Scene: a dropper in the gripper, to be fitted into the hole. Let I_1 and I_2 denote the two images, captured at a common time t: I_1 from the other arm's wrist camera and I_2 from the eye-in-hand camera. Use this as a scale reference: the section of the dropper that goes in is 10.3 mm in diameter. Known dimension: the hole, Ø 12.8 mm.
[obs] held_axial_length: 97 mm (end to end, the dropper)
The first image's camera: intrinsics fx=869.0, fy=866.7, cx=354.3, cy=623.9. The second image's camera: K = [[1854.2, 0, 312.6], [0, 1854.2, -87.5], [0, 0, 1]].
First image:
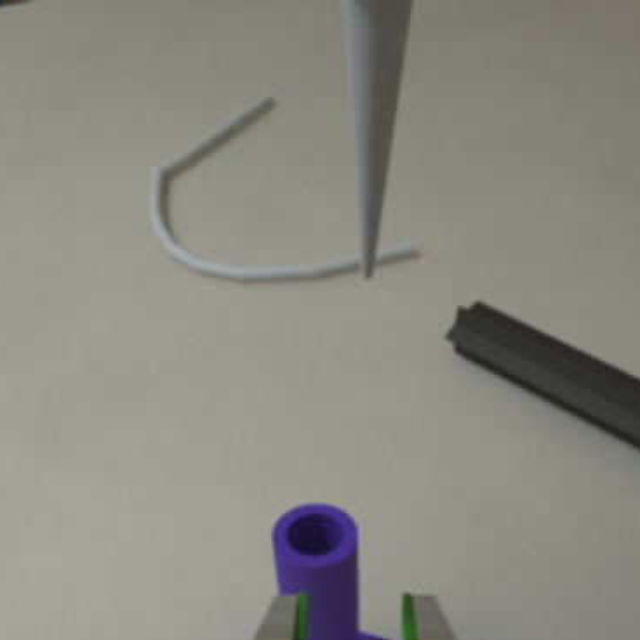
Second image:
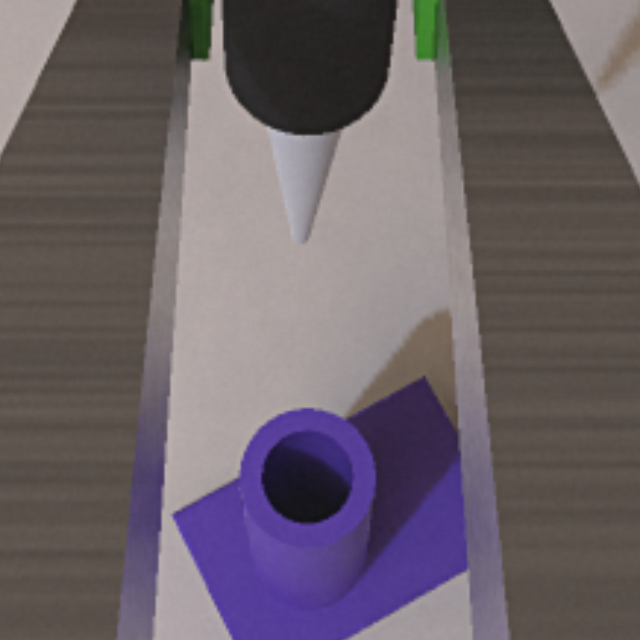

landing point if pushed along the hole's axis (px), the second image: (302, 365)
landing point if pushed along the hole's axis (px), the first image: (366, 498)
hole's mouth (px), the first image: (314, 534)
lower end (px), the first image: (366, 275)
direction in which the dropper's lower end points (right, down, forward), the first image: [-0.03, 0.60, 0.80]

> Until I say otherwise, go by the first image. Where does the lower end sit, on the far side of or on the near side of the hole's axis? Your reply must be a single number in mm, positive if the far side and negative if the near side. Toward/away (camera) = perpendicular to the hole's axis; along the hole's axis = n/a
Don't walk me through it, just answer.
10.5
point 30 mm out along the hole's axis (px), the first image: (307, 428)
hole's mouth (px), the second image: (307, 476)
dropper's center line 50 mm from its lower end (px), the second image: (307, 42)
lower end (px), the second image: (300, 235)
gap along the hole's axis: 55.2 mm
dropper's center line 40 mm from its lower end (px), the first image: (377, 12)

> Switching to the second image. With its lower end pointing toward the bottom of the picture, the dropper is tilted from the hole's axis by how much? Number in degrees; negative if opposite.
1.7

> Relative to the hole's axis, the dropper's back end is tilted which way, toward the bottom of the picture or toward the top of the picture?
up
